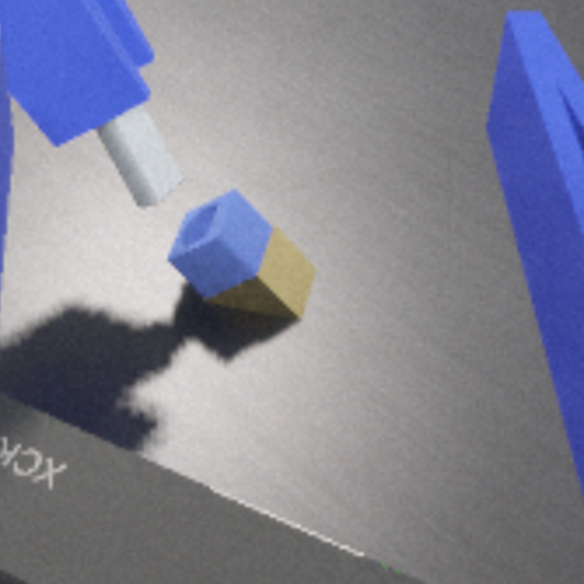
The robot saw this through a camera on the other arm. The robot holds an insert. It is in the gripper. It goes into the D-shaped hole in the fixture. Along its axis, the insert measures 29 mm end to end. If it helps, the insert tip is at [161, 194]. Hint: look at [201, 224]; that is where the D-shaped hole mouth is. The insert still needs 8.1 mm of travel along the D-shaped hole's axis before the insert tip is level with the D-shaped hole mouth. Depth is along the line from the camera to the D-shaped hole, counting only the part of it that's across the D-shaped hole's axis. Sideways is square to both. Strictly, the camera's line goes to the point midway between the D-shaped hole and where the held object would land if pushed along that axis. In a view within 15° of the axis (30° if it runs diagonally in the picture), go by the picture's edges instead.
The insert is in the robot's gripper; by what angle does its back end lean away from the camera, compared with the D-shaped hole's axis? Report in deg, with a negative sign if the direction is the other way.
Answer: 6
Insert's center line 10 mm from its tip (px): [128, 134]
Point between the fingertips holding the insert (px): [105, 98]
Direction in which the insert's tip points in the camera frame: [0.46, 0.87, 0.19]
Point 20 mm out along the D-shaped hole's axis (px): [109, 131]
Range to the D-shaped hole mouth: 20.6 cm
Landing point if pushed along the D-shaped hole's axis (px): [198, 231]
